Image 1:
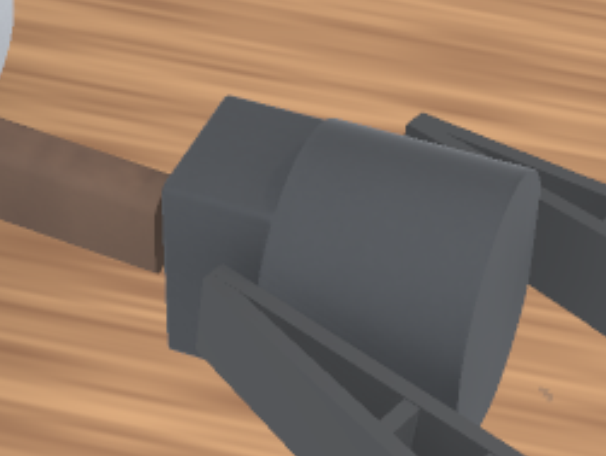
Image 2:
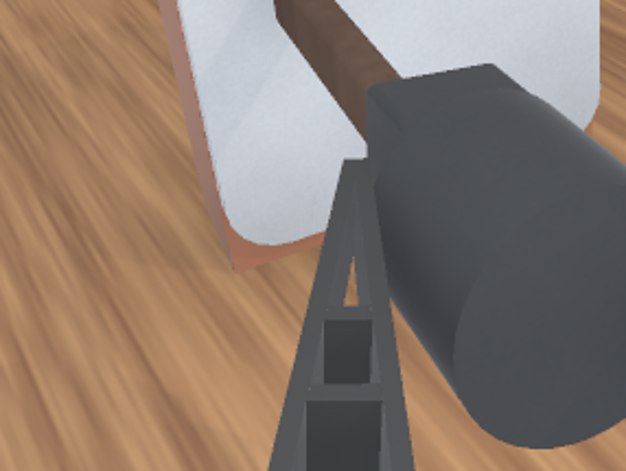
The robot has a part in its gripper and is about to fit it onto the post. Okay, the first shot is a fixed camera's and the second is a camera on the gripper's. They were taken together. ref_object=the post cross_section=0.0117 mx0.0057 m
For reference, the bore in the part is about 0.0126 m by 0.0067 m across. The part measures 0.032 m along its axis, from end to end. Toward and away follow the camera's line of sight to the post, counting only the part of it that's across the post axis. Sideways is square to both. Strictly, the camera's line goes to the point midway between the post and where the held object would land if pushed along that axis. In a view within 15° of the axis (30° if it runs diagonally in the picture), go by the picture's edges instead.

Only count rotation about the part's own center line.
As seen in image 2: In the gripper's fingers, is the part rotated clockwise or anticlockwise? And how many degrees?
Anticlockwise, 1.7°
